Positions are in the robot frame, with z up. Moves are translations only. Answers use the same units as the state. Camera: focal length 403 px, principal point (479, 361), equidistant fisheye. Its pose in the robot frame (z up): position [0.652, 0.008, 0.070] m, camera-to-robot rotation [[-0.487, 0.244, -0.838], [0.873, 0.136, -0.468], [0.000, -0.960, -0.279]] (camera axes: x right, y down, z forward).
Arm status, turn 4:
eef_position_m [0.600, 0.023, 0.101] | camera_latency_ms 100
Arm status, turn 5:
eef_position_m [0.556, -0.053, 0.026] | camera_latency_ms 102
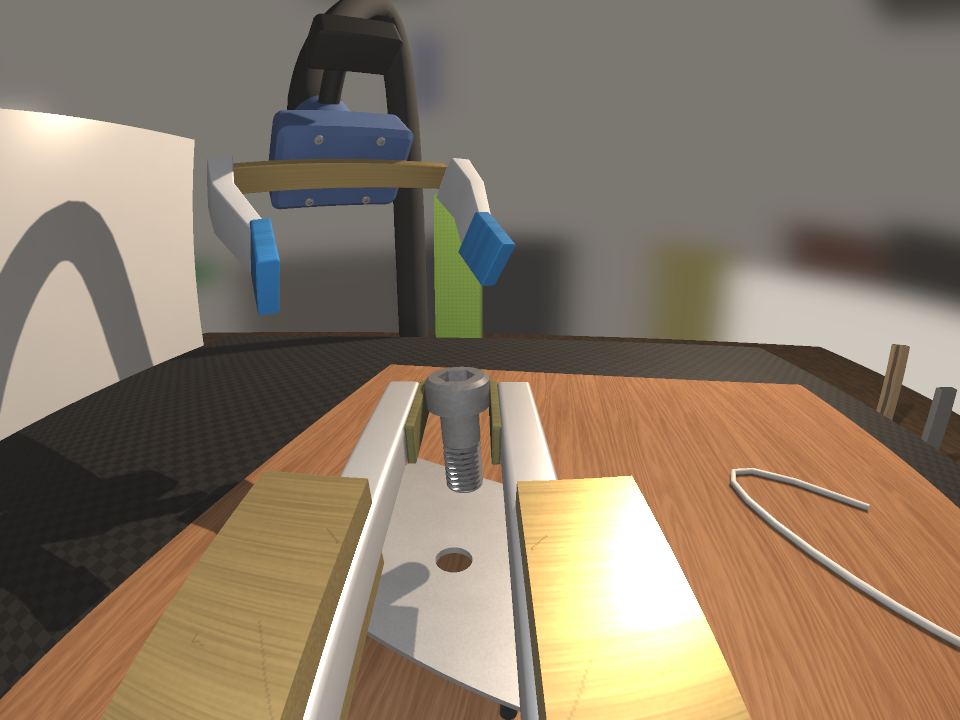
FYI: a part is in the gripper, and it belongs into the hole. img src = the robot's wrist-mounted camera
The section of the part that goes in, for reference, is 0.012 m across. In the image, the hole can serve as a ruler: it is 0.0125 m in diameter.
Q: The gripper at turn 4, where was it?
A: [0.600, 0.023, 0.101]
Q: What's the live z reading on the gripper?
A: 0.026 m
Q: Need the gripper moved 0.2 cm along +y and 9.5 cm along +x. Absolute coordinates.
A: [0.651, -0.051, 0.026]
